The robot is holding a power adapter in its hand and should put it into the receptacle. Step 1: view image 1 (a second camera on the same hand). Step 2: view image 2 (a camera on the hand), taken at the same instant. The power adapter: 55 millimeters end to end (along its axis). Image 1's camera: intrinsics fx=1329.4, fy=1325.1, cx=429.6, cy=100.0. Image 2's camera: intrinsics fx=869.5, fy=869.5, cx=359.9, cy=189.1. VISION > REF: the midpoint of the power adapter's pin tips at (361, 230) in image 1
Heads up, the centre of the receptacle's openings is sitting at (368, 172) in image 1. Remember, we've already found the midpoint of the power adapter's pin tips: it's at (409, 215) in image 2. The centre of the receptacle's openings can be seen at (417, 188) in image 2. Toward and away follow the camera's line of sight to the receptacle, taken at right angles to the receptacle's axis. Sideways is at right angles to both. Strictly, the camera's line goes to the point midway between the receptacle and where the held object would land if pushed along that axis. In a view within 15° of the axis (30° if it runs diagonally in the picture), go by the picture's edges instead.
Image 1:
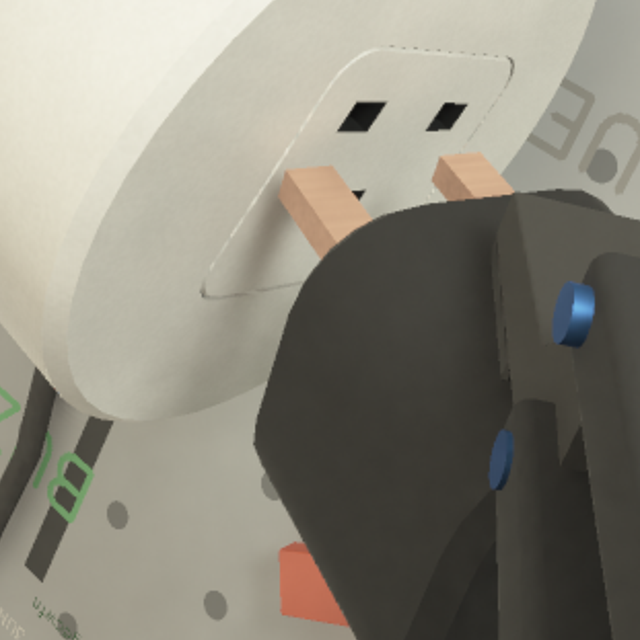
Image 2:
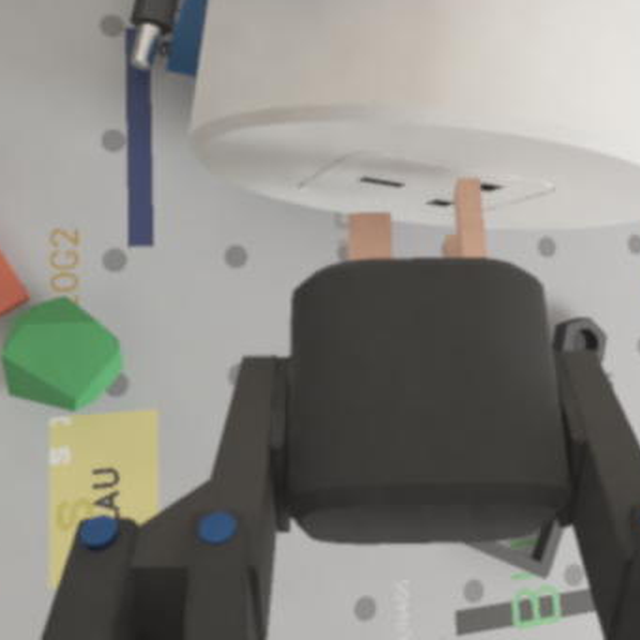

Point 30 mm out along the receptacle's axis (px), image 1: (530, 325)
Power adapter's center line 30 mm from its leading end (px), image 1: (483, 396)
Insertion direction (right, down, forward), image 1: [-0.69, -0.61, 0.39]
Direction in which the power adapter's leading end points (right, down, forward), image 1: [-0.49, -0.56, 0.67]
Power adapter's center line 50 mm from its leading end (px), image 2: (423, 493)
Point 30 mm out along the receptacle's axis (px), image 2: (403, 342)
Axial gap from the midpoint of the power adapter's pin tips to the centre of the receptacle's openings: 6.8 mm
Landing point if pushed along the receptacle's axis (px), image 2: (412, 180)
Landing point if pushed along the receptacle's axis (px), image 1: (326, 196)

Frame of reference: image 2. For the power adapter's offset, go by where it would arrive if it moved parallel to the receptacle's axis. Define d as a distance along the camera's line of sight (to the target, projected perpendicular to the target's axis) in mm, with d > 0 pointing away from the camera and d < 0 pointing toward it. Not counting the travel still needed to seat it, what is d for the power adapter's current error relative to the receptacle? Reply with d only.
-7.5

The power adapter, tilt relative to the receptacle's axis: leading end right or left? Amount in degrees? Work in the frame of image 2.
Left, 8 degrees

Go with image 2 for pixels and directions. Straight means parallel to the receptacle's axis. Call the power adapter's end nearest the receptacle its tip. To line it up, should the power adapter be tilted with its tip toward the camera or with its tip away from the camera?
Tilt it 18° with its tip toward the camera.

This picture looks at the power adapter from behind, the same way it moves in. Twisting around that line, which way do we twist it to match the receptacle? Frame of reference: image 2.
Clockwise.

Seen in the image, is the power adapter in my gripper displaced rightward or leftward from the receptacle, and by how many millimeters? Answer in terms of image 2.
Leftward, 1.1 mm

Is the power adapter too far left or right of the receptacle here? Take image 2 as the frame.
left

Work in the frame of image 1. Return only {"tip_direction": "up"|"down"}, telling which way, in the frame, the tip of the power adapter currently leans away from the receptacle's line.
{"tip_direction": "up"}

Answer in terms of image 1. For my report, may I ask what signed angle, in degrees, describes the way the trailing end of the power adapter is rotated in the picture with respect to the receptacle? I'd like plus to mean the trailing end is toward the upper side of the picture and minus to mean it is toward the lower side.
-7°

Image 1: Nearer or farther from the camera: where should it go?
farther

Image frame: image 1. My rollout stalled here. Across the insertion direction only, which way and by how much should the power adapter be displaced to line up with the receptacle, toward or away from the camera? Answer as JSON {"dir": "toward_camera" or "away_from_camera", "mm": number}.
{"dir": "away_from_camera", "mm": 4.6}
